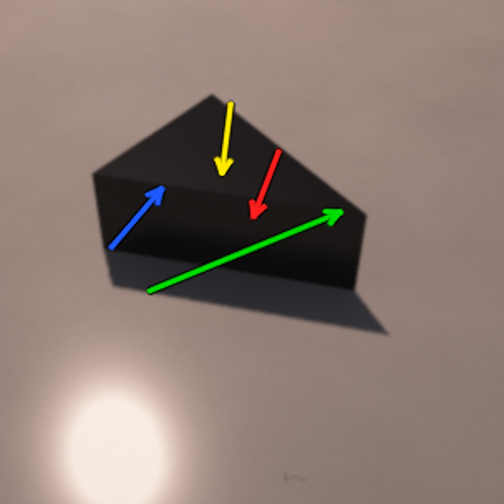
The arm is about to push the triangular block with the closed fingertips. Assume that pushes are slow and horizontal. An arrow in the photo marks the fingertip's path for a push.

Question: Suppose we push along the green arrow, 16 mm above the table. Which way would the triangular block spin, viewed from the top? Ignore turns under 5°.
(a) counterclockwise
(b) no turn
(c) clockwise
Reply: a
